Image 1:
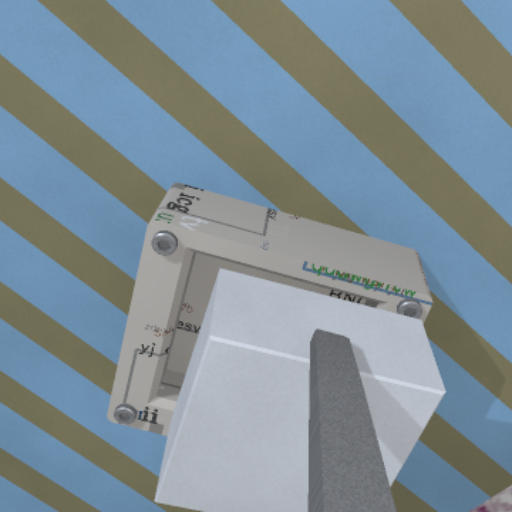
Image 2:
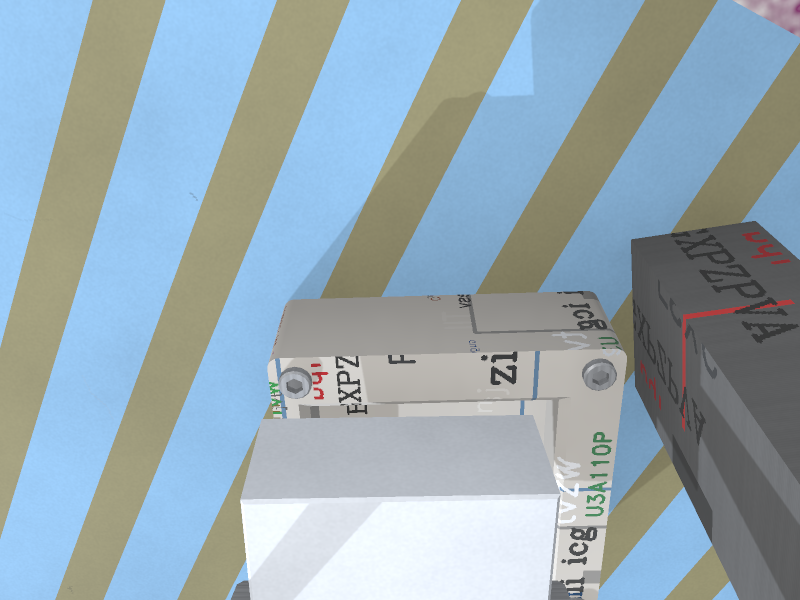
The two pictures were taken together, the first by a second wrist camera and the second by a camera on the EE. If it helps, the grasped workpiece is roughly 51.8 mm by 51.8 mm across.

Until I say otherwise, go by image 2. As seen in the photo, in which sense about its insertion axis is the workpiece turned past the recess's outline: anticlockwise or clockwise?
clockwise

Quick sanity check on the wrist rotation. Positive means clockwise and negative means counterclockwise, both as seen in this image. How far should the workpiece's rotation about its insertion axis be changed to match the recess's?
-2°

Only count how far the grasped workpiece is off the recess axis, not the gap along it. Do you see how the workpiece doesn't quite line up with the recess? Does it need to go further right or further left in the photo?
It needs to go further right.

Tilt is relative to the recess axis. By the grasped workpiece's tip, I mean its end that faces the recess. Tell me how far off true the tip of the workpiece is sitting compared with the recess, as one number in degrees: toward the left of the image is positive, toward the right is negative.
2°

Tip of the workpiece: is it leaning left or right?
Left.

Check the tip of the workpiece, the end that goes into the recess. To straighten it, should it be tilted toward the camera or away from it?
Toward the camera

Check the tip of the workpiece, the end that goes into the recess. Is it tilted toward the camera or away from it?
Away from it

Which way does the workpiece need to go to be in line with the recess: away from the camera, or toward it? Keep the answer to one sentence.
It needs to go away from the camera.
